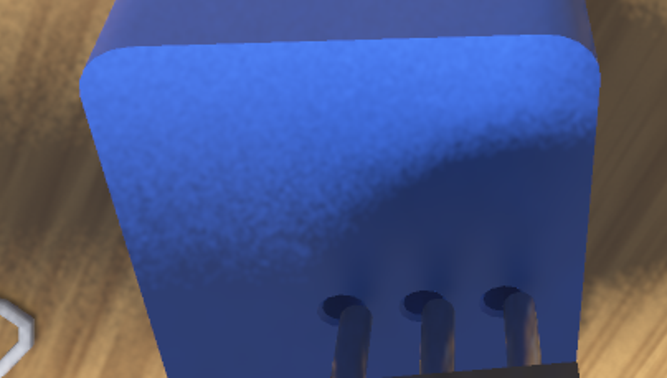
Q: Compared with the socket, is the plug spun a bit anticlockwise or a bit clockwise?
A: anticlockwise
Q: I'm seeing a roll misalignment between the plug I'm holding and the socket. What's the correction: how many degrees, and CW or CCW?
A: 2.2° CW
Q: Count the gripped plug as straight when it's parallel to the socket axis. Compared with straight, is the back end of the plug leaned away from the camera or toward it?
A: Toward the camera
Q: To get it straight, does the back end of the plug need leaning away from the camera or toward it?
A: Away from the camera
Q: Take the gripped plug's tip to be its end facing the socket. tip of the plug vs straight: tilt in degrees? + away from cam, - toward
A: +13.5°
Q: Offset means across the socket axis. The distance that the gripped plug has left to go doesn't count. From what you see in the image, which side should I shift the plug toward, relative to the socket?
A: The left
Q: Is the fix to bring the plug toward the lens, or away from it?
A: Away from the lens, 1 mm.
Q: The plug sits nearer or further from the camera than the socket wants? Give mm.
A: Nearer, 1 mm.
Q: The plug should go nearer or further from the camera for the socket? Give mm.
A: Further, 1 mm.
